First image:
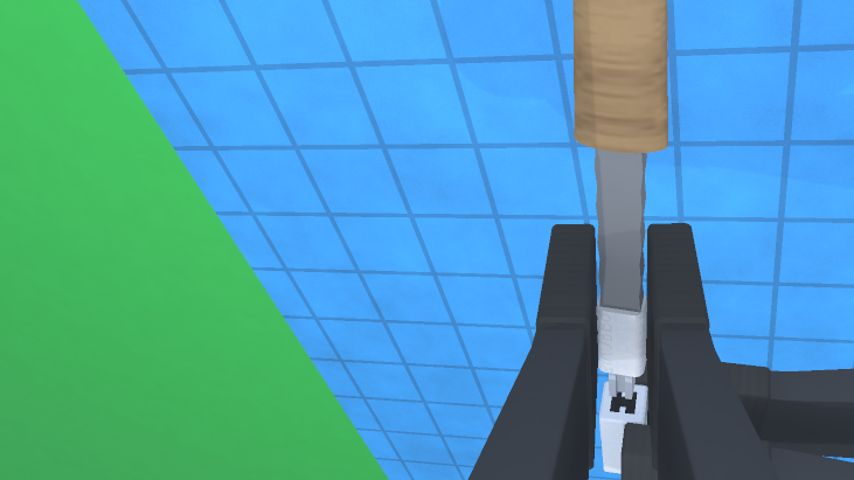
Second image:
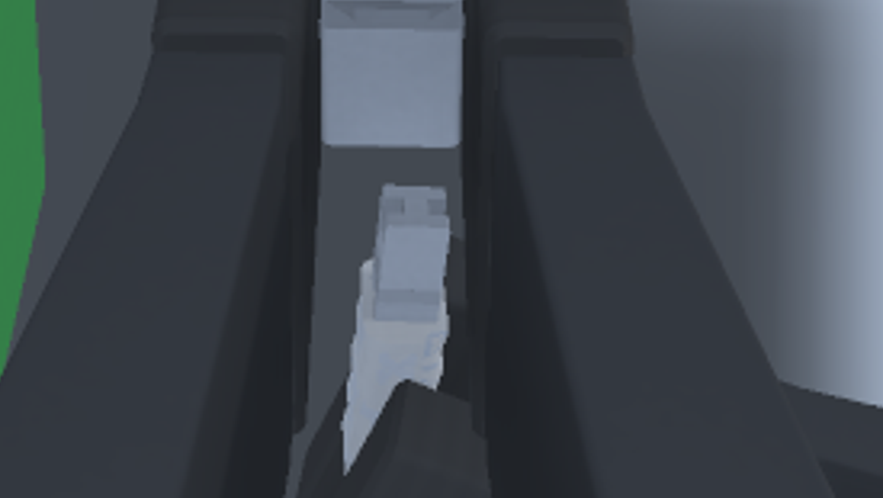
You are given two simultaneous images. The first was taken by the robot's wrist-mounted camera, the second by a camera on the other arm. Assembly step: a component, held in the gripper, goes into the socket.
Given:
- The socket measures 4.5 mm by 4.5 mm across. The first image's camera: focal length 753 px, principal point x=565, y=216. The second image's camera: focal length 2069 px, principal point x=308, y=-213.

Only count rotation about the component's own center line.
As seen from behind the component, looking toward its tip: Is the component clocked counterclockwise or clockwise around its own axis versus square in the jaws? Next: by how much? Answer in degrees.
11° clockwise

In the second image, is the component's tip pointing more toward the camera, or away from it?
toward

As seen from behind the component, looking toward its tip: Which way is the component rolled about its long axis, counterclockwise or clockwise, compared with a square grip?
clockwise
